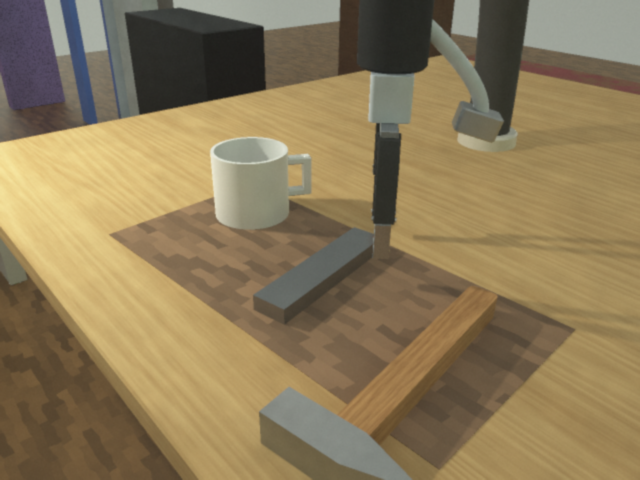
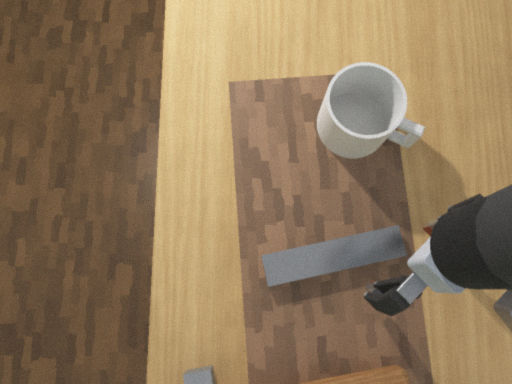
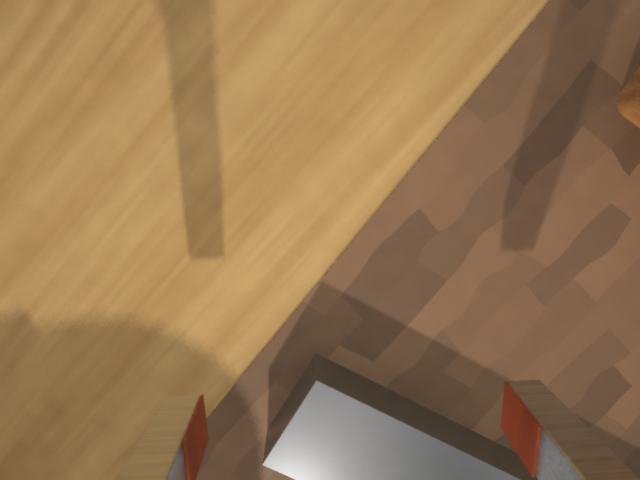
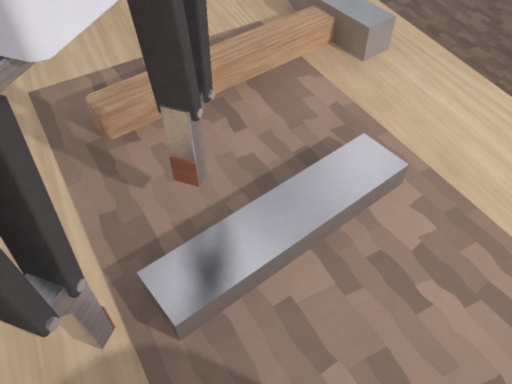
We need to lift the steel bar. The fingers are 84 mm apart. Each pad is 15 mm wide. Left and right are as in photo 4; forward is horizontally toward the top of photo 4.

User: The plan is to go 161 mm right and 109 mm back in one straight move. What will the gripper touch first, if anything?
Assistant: The mug
